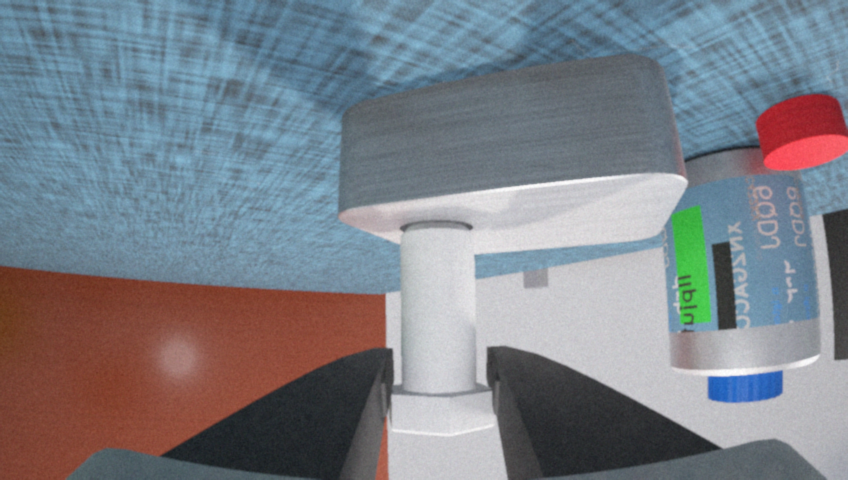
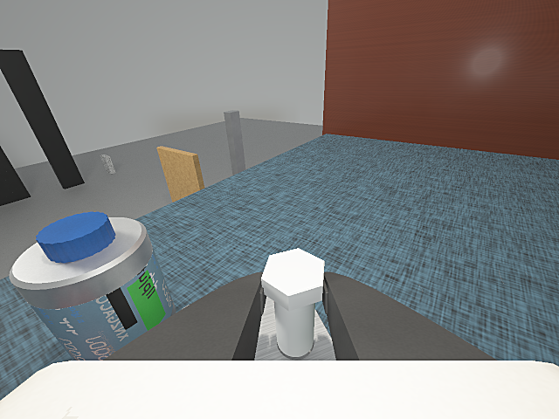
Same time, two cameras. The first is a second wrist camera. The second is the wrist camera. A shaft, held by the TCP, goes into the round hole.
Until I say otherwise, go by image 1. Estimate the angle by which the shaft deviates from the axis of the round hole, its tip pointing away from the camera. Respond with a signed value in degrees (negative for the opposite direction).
0
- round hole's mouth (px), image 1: [436, 228]
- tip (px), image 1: [436, 229]
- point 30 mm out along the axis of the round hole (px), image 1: [438, 339]
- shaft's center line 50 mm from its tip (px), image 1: [439, 414]
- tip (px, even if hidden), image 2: [295, 340]
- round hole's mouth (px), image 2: [295, 341]
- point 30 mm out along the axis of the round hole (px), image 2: [294, 303]
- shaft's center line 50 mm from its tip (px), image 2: [294, 272]
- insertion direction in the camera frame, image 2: [0.03, 0.87, 0.50]
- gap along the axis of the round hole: 0 mm
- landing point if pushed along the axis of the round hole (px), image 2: [295, 341]
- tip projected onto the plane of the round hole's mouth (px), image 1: [436, 228]
